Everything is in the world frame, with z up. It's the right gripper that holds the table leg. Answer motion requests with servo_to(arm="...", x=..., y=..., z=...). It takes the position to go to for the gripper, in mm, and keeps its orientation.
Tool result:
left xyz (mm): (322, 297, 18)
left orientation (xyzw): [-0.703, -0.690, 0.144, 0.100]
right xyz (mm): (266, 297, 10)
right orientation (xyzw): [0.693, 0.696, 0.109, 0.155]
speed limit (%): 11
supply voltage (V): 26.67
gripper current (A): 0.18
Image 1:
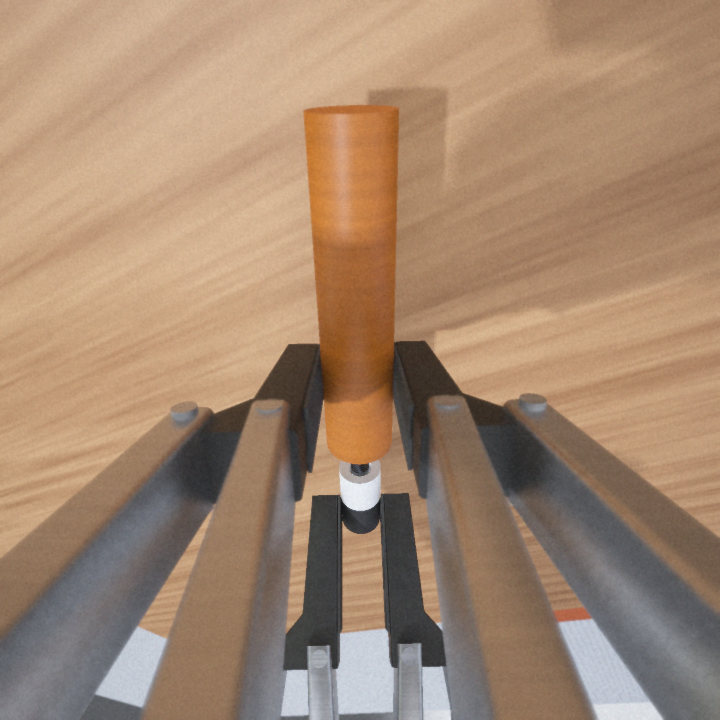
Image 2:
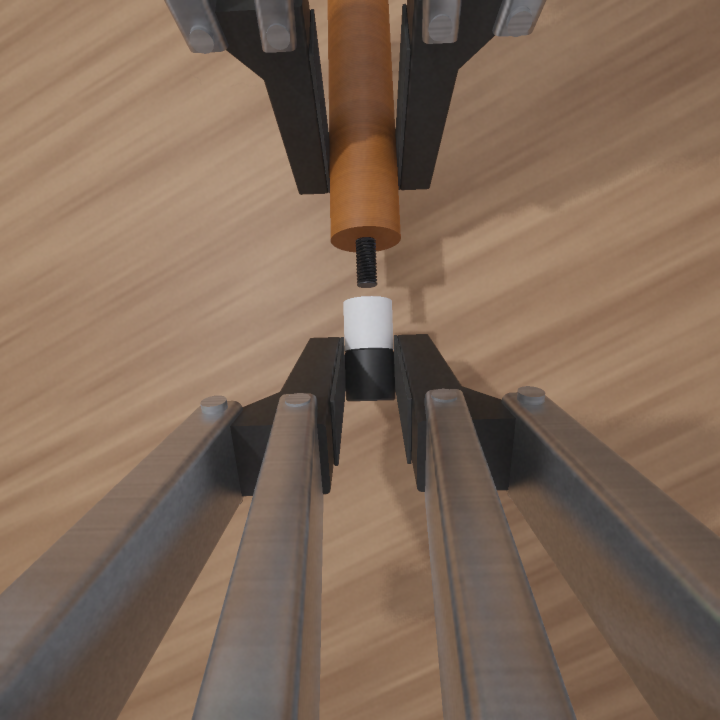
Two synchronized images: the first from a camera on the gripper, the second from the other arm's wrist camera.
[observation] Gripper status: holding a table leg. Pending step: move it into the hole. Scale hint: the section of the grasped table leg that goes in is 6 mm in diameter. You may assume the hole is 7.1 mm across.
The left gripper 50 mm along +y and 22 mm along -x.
servo_to(arm="left", x=300, y=347, z=18)
